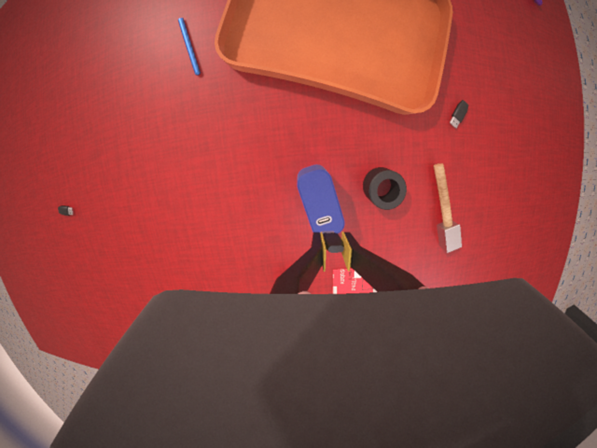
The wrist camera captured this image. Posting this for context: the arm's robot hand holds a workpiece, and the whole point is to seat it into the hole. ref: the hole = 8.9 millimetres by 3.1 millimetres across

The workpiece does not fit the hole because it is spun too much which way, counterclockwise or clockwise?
clockwise

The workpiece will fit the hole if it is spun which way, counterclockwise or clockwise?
counterclockwise

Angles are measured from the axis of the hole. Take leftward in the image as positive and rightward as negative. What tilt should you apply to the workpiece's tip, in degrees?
-4°

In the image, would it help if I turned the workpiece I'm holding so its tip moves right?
Yes

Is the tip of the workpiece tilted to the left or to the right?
The tip is tilted to the left.
